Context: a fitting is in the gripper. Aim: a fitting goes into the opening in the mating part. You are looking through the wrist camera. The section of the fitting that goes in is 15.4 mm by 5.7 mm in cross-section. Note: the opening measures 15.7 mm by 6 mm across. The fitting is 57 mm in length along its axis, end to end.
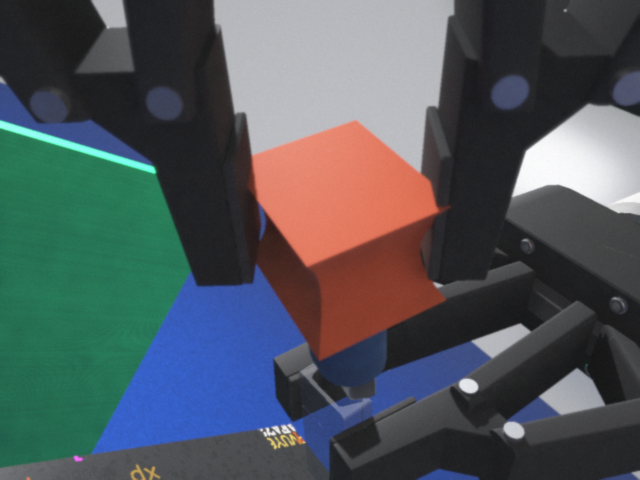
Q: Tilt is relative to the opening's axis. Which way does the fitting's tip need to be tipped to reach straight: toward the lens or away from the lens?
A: Toward the lens, by 6°.

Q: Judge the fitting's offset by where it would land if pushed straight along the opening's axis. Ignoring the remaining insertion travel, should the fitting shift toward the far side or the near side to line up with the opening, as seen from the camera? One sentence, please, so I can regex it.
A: It should shift toward the far side.

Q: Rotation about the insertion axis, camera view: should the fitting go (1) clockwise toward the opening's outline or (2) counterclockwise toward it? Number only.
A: 2

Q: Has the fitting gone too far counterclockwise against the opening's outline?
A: No

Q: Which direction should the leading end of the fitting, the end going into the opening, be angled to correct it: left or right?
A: left

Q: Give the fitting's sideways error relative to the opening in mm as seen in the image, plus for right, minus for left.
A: +3.6 mm

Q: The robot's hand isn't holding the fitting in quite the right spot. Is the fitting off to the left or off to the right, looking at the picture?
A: It's off to the right.

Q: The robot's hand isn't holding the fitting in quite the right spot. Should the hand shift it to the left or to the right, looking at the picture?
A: It should shift it to the left.
